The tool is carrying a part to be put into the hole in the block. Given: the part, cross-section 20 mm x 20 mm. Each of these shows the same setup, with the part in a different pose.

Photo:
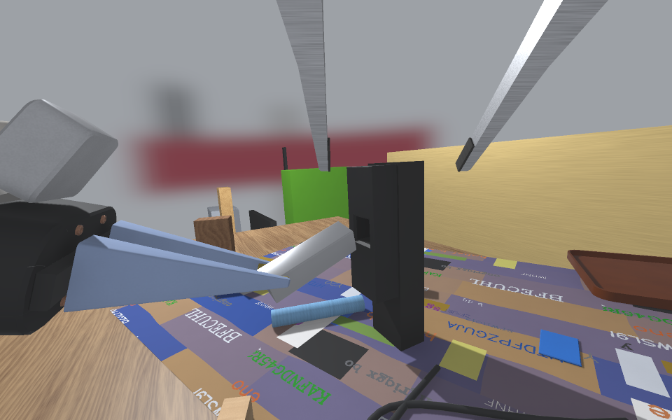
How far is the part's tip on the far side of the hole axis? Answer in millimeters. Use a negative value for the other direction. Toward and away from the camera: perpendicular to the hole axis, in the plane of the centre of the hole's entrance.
0.6
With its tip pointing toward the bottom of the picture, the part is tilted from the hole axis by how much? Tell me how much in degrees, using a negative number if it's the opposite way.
-20.0
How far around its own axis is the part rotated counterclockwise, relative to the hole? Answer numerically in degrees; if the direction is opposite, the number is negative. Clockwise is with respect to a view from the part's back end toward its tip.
-18.0
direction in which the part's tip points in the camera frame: [0.79, -0.46, 0.40]

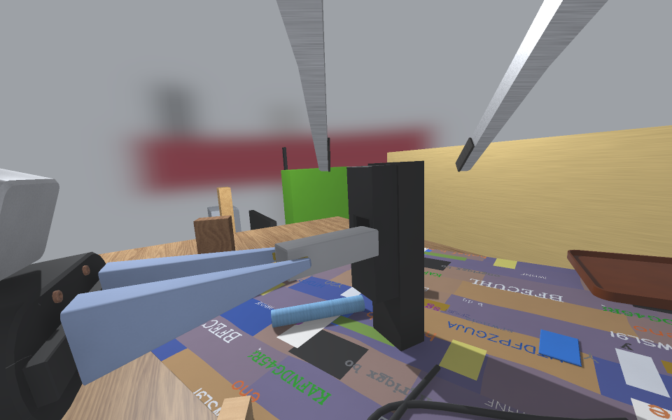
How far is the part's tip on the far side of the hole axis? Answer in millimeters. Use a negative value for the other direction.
-14.6
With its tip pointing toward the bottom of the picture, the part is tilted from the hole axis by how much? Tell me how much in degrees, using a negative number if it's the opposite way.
-1.6
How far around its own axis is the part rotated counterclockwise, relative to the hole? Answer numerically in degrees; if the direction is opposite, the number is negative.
0.0
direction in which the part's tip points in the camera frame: [0.82, -0.13, 0.55]

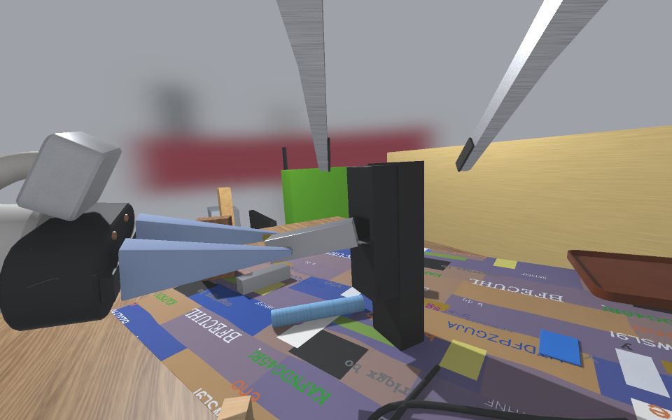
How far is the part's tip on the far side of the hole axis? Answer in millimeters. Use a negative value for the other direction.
-2.3
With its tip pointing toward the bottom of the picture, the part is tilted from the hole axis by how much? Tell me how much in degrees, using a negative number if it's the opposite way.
-1.4
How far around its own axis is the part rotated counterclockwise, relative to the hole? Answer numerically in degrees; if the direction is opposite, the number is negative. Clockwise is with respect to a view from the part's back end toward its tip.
2.2
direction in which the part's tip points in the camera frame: [0.97, -0.21, -0.14]

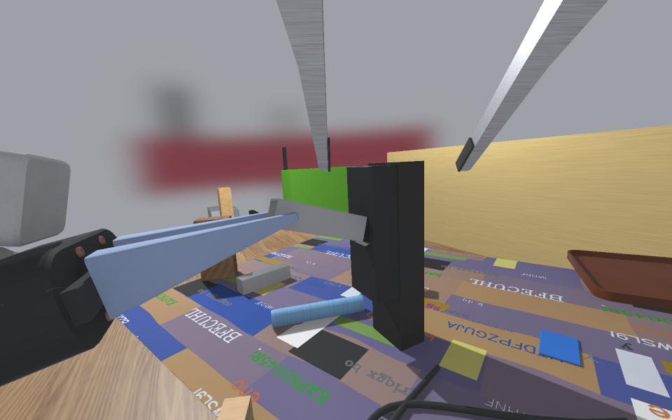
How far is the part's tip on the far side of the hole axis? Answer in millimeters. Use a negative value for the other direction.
-1.3
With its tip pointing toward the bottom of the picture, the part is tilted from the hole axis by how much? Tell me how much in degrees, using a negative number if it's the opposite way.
16.9
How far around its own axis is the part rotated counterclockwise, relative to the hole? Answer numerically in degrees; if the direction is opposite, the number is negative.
5.0
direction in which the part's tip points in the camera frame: [0.86, 0.18, 0.47]

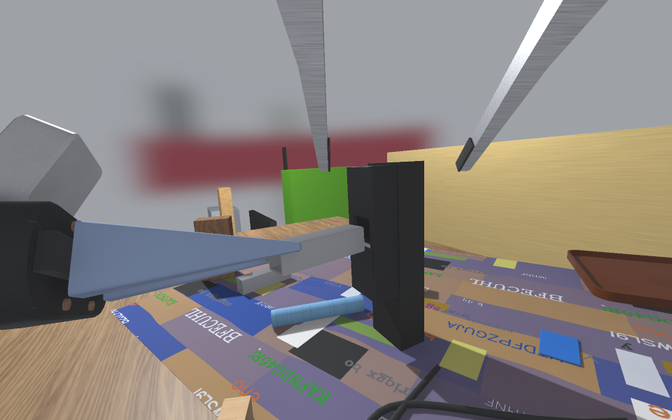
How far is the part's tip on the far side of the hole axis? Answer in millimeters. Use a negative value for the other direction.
2.1
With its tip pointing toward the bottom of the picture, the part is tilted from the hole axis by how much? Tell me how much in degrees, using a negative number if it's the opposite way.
-2.8
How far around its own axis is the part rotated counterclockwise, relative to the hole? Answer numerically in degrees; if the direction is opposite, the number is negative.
1.5
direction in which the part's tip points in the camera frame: [0.79, -0.14, 0.60]
